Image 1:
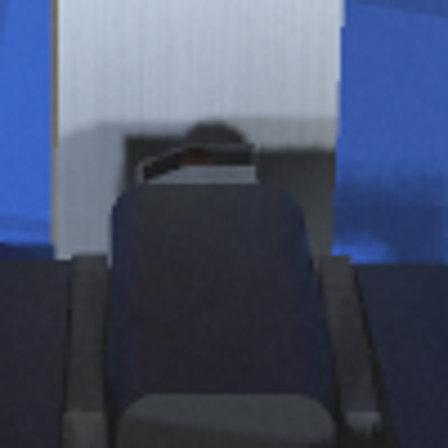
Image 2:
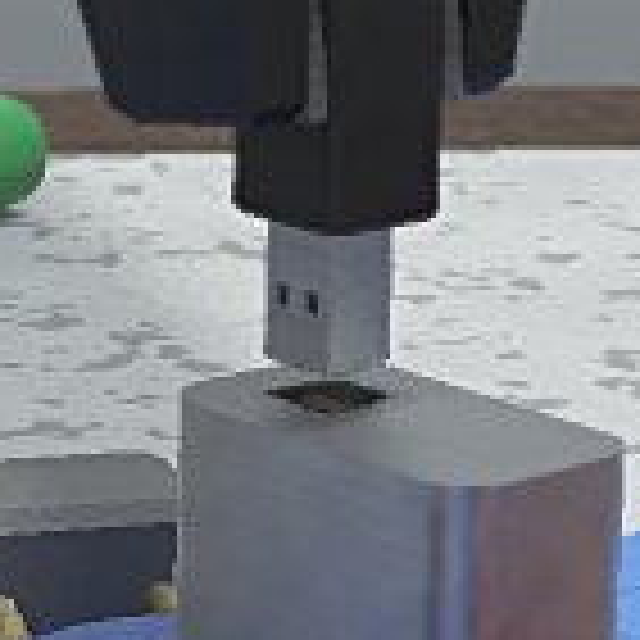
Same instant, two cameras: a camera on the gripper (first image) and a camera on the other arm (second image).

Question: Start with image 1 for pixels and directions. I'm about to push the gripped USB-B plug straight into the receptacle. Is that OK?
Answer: Yes. It's lined up and straight, so guide it straight in.
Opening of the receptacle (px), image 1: [197, 205]
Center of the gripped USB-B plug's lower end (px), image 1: [199, 219]
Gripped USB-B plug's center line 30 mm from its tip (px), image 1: [215, 410]
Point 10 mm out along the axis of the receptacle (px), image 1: [201, 258]
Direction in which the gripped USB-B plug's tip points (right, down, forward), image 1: [-0.04, -0.29, 0.96]
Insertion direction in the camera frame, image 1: [-0.04, -0.29, 0.96]
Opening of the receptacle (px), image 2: [330, 396]
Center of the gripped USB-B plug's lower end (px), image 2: [331, 361]
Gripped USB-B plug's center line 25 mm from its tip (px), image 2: [339, 54]
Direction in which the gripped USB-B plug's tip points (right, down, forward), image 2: [-0.05, 0.99, 0.12]
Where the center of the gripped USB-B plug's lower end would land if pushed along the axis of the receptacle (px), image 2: [330, 396]
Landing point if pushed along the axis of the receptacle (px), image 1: [197, 205]
